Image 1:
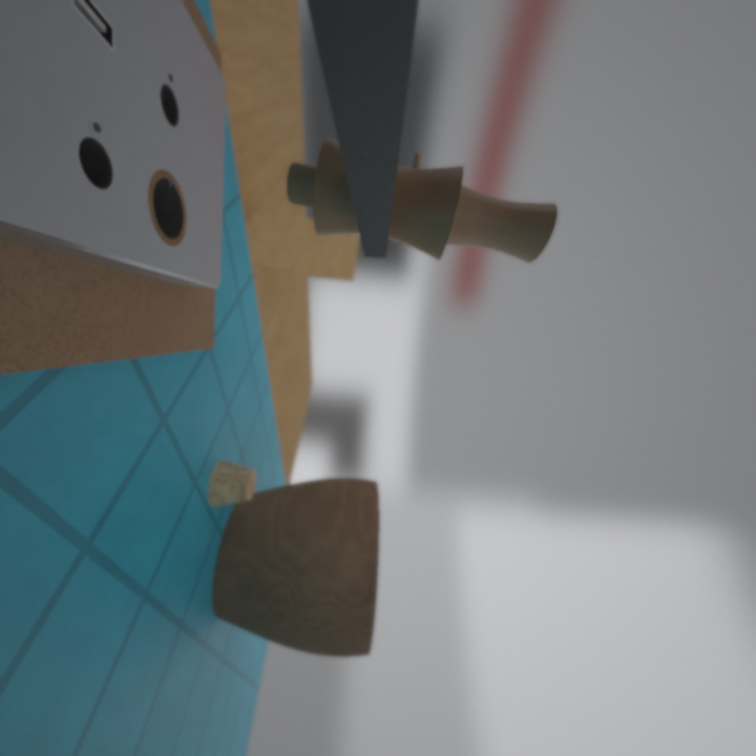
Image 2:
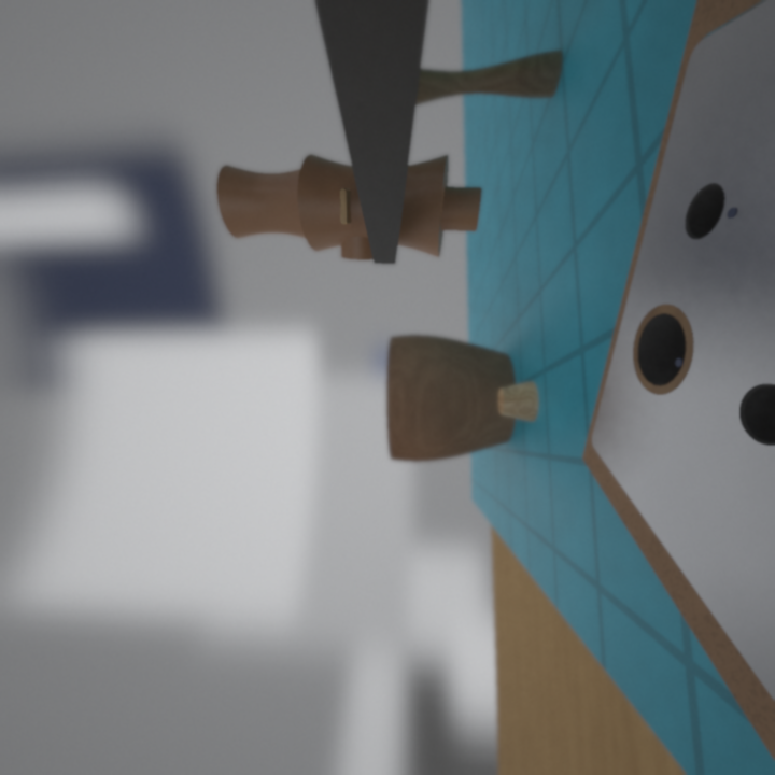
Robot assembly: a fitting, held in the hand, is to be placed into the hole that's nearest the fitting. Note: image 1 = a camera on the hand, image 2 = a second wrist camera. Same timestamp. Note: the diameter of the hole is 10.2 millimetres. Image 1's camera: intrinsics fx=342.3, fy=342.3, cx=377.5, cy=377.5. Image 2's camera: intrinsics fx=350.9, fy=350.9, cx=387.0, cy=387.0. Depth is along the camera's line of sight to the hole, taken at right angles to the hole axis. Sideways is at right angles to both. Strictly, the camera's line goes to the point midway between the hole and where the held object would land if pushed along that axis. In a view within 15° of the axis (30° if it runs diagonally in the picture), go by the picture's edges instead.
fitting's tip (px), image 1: (292, 183)
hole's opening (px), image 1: (97, 164)
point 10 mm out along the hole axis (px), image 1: (138, 168)
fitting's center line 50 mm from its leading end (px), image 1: (487, 223)
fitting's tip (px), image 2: (479, 209)
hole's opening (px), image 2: (703, 212)
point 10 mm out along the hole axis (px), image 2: (655, 214)
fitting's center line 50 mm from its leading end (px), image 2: (280, 204)
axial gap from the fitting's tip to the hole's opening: 48.9 mm
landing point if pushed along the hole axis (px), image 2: (707, 197)
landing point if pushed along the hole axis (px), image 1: (88, 159)

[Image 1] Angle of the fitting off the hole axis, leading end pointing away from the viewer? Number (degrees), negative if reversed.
6

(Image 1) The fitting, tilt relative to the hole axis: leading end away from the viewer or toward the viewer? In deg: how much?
away, 6°

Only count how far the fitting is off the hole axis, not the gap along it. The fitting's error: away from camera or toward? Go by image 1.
Toward the camera.

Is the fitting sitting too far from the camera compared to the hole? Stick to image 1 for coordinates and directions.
No

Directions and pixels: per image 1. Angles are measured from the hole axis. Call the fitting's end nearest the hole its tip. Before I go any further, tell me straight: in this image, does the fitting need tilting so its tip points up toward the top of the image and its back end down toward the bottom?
No

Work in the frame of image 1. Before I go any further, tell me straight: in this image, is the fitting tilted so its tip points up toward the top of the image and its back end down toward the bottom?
Yes

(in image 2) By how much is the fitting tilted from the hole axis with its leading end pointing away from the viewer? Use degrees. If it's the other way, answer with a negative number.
-6

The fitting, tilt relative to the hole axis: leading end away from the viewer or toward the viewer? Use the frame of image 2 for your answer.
toward
